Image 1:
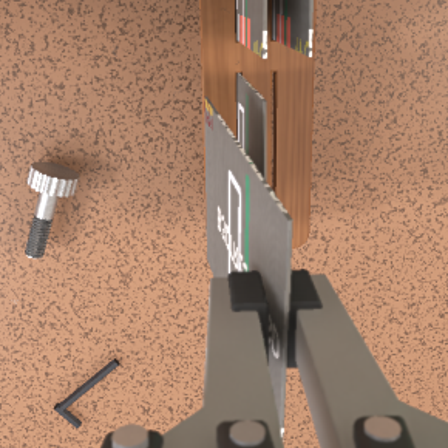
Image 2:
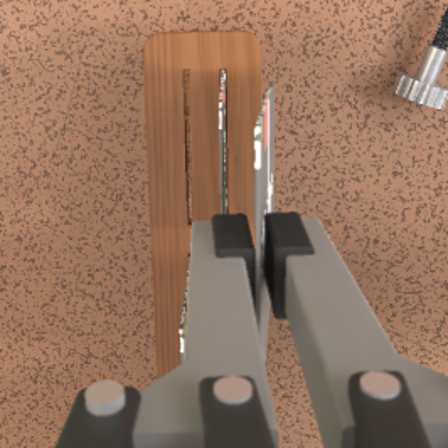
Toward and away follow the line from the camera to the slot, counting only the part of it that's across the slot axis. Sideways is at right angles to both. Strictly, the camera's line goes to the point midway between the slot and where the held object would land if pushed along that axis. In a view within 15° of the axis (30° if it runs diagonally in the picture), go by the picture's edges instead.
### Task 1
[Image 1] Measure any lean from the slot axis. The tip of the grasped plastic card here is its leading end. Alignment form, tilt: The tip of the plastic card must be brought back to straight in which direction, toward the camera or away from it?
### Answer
The tip must be brought back 6° away from the camera.
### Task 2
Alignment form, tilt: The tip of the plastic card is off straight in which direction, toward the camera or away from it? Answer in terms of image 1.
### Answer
The tip is off straight by 6° toward the camera.
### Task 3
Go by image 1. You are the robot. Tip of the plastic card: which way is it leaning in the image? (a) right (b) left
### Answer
b
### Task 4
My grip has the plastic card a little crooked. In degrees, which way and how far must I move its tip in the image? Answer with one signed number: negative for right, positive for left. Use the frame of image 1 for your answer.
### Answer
-2°
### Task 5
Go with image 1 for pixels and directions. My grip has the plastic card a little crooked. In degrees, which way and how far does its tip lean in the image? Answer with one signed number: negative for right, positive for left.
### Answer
2°
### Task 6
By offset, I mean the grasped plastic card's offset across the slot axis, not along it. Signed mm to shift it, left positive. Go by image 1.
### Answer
-25 mm
